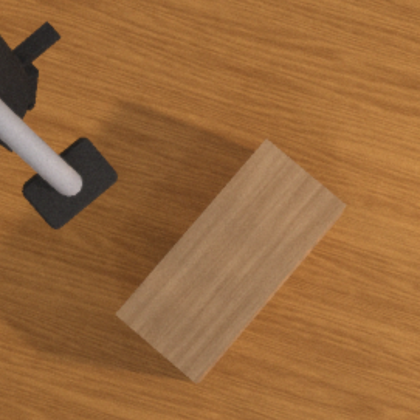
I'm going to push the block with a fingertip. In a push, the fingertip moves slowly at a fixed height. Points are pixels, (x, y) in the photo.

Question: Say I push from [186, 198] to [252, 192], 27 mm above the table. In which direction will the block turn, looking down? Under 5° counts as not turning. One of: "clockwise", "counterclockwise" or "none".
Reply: clockwise
